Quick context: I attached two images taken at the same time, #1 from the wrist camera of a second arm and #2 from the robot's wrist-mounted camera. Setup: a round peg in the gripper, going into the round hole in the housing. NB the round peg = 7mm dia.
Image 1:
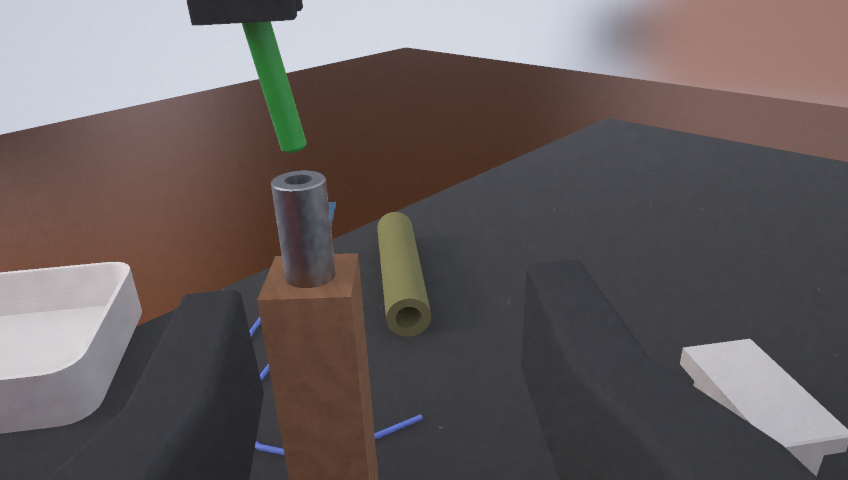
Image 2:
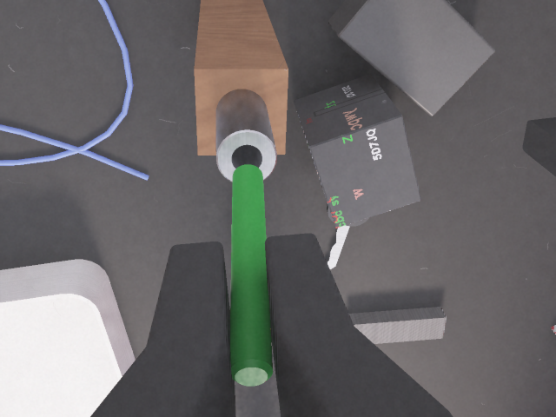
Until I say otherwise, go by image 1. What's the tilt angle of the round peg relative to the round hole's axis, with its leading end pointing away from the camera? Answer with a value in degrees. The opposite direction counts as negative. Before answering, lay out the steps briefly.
If it were straight, the round peg would be seen about 72° from end-on
It's seen about 77° from end-on
Its rear end leans 77 - 72 = 5° further from the camera, so its leading end points nearer to the camera
Final answer: -5
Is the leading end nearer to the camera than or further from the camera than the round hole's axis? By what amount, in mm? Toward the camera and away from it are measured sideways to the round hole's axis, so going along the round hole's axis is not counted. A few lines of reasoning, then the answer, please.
Image 1: leading end at (294, 149), round hole at (298, 179)
Image 2: leading end at (247, 174), round hole at (246, 159)
Let g be the gap along the axis, d the offset away from image 1's camera, and s the offset to the right in image 1
s ≈ 0.2 mm
In image 1 it looks 8.1 mm out along the axis: 0.94 g + 0.35 d = 8.1
In image 2 it looks -0.2 mm across the axis (right is positive): -1.0 d - 0.1 s = -0.2
Solving: g = 8.5 mm, d = 0.2 mm
Final answer: further, 0.2 mm
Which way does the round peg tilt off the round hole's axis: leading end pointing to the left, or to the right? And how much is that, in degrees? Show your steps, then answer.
Leading end at (294, 149)
30 mm back along its center line: (260, 35)
If it were straight, that would be at (279, 33)
The difference has a component of 19.9 px to the left
At about 4.1 px/mm, that's 19.9 / 4.1 = 4.9 mm
Its rear end leans asin(4.9 / 30) = 9° that way, so its leading end points to the right
Final answer: right, 9°
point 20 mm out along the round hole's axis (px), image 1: (288, 107)
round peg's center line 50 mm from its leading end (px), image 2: (251, 357)
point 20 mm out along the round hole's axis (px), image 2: (251, 199)
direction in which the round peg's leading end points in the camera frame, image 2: [-0.05, -0.65, 0.76]
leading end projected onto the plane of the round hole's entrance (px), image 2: (245, 158)
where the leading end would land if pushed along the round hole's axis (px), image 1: (298, 179)
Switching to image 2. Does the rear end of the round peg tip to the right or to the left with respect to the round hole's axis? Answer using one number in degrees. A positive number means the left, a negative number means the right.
3
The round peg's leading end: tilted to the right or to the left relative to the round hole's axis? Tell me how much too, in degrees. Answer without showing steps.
right, 3°
